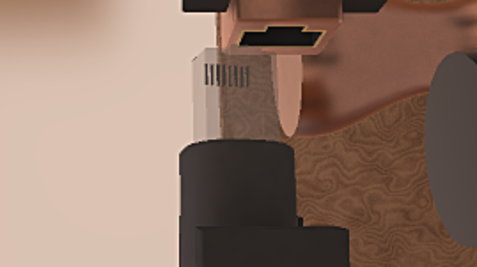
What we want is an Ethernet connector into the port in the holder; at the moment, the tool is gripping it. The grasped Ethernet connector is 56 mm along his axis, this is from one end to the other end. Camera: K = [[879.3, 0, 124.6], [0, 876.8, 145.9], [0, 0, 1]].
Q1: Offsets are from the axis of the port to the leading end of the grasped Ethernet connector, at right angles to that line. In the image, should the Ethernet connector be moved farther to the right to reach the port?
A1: Yes
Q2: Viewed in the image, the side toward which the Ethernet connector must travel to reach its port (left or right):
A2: Right
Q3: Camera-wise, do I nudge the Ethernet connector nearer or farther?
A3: farther
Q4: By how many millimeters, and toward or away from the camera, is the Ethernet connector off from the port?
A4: 2.2 mm toward the camera.
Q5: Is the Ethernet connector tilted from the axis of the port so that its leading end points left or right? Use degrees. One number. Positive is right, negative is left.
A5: 0
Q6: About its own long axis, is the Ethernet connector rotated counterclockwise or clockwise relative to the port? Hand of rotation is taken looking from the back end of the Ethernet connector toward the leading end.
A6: Clockwise
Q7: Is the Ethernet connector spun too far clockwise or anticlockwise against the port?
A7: clockwise
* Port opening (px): [279, 39]
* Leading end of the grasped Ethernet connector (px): [233, 55]
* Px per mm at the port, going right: 6.4
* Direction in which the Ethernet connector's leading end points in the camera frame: [0.00, -0.98, 0.22]
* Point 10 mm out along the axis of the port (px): [282, 99]
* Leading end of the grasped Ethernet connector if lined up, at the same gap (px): [280, 57]
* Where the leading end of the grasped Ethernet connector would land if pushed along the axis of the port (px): [233, 37]
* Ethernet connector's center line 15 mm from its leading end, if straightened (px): [236, 149]
